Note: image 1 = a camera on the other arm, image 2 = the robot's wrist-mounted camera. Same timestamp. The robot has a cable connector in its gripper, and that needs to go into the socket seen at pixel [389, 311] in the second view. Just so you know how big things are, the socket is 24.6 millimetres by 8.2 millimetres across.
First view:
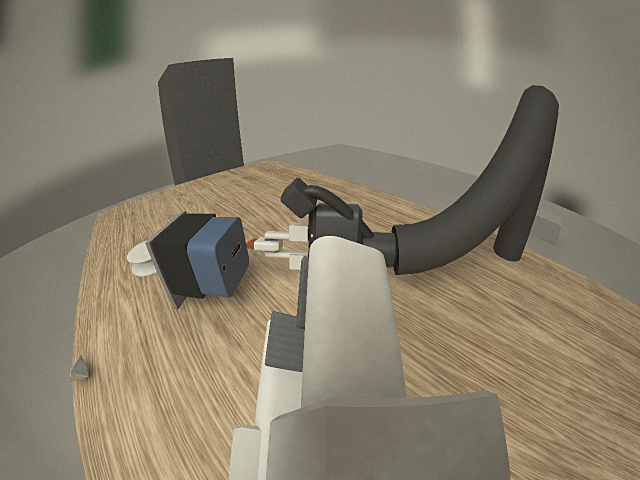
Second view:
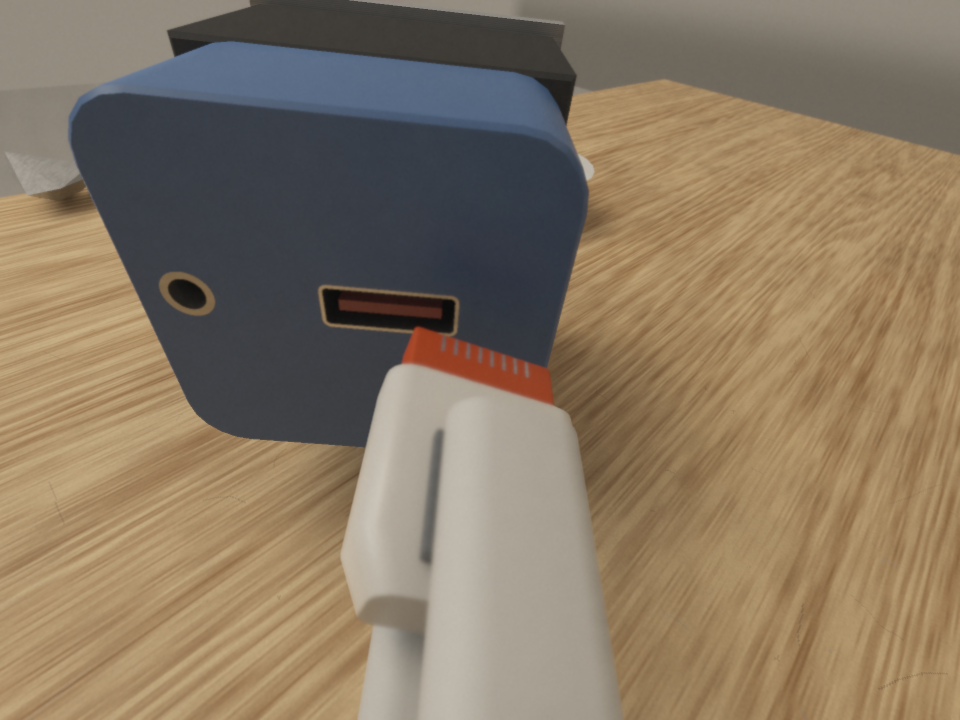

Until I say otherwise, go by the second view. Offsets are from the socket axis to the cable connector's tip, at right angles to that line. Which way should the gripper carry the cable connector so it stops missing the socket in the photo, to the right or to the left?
It should carry it to the left.
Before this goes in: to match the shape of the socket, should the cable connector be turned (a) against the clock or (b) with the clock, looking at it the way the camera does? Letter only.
a
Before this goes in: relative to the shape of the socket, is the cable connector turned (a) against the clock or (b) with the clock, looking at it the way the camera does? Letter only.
b
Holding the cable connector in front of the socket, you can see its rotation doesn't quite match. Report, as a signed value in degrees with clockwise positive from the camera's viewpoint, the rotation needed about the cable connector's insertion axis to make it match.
-17 degrees
